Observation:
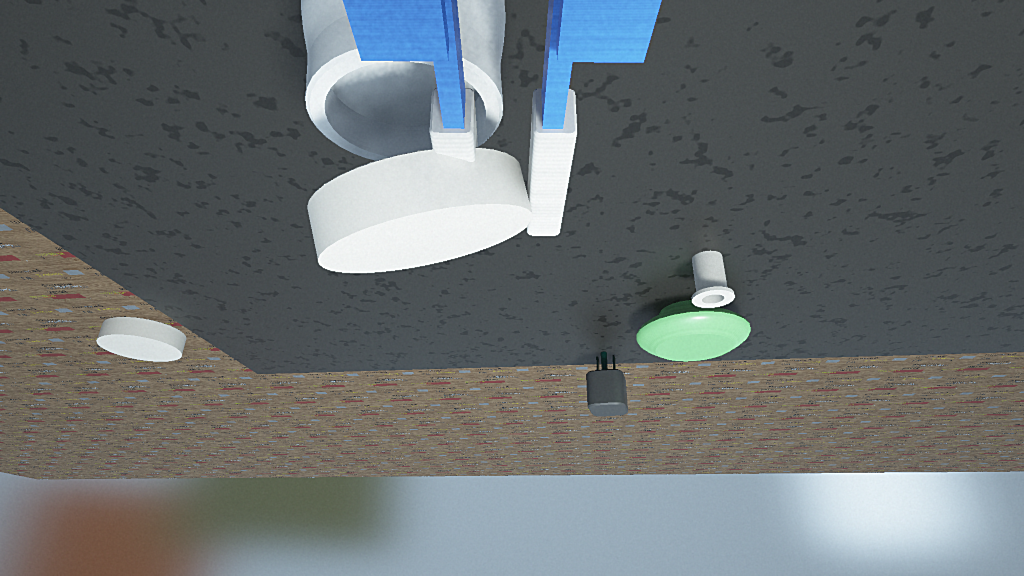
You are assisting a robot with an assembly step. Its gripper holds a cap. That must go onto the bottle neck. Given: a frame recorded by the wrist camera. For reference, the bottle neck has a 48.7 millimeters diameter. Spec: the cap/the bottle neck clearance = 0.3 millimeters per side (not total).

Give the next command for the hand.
Swing the cap's rear end 12 degrees to the left and 10 degrees toward the viewer, pivoting on its leading end. Shift the cap 2 mm to the left and 6 mm toward the viewer. Then slide it straight on.
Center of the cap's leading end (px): (417, 192)
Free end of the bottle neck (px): (407, 115)
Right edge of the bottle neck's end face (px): (498, 118)
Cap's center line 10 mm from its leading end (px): (426, 229)
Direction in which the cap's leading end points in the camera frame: [-0.24, -0.96, 0.13]
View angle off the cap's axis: 72 degrees
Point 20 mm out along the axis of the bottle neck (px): (407, 185)
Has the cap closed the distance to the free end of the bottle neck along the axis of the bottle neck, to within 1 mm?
No
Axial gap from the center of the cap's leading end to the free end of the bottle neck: 18 mm
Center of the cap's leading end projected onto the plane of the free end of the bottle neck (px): (416, 130)
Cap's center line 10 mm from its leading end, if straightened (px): (417, 228)
